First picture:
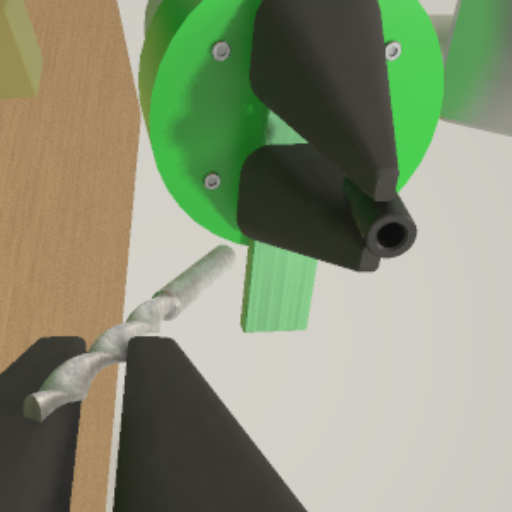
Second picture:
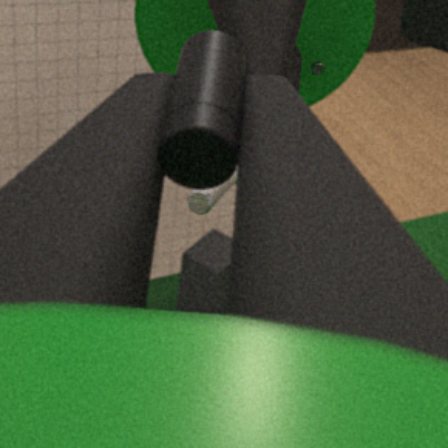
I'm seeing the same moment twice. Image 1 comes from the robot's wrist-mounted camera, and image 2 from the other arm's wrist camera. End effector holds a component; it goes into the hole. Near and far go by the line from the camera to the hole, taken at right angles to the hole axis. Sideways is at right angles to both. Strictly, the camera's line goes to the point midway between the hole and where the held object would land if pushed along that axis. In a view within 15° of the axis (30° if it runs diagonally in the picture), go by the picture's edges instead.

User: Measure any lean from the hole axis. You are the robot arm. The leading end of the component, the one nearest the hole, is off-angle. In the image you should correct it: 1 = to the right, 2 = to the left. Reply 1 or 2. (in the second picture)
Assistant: 1
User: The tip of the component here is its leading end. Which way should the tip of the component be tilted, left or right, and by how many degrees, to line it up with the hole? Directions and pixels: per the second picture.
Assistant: Right, 16 degrees
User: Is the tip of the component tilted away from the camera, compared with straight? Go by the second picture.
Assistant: No
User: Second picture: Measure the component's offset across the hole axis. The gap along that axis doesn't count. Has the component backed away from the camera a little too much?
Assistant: Yes
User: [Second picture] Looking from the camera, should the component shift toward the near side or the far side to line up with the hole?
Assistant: Near side
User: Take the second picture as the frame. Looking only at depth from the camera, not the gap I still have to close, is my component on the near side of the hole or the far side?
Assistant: It's on the far side.
